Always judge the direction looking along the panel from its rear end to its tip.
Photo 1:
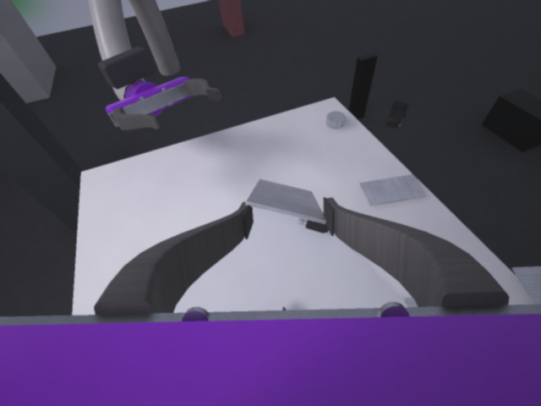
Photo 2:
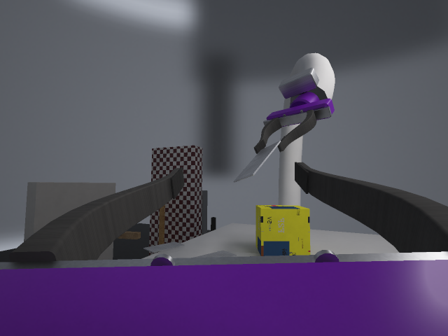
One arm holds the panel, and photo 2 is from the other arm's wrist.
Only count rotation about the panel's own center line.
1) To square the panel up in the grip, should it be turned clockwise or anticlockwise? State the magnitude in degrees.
Anticlockwise, 16°
